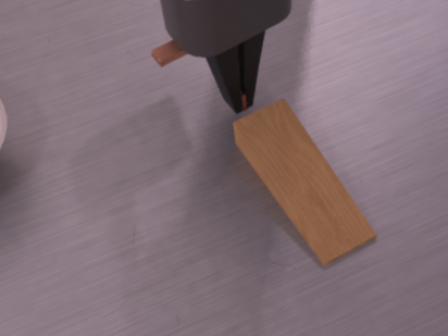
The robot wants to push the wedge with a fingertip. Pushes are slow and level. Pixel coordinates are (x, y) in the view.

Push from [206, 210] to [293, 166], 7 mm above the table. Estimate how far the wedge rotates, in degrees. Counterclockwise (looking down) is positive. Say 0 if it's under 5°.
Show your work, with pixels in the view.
In the view, it goes mostly right.
The center of mass is at [291, 166].
The push's line passes through the center of mass.
Pushing right, through the center of mass, slides it with almost no turn.
Answer: 0
